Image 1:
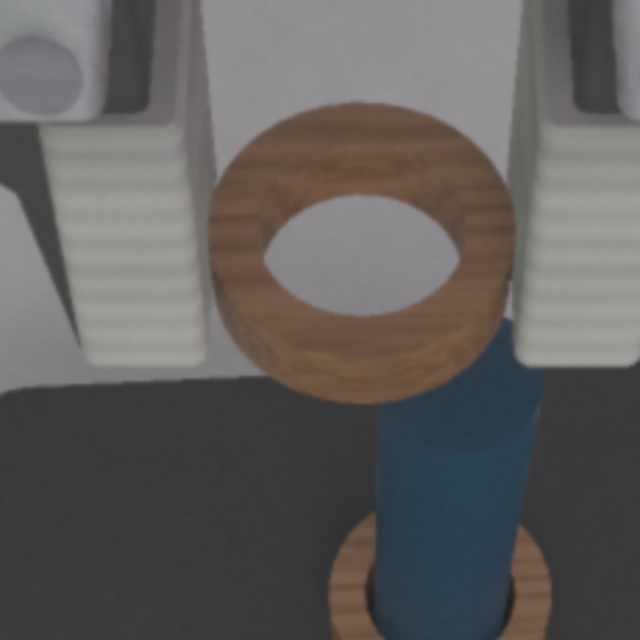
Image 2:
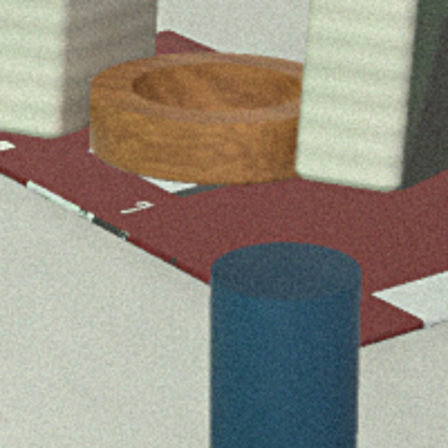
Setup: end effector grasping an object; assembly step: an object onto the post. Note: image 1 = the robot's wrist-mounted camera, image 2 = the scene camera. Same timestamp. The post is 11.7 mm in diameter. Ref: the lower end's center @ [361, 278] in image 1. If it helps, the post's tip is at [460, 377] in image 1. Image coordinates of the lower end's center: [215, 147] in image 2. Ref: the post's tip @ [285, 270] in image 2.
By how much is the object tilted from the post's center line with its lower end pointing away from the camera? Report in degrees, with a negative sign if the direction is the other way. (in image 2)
-3
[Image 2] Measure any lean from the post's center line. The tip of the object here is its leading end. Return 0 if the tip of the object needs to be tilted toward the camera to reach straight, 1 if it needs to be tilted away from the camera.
1
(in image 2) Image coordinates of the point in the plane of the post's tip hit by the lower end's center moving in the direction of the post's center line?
[215, 247]
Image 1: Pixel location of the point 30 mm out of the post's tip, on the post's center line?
[489, 68]
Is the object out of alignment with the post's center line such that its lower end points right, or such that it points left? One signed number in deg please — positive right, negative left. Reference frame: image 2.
-2
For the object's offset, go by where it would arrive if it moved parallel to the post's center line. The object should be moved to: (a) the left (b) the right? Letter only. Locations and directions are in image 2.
b
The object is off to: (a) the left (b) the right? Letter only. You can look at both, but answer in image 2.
a
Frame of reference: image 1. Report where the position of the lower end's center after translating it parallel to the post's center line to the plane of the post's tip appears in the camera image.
[361, 351]
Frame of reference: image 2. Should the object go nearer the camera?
Yes
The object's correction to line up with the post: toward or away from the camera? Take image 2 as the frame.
Toward
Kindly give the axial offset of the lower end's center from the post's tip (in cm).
0.84 cm
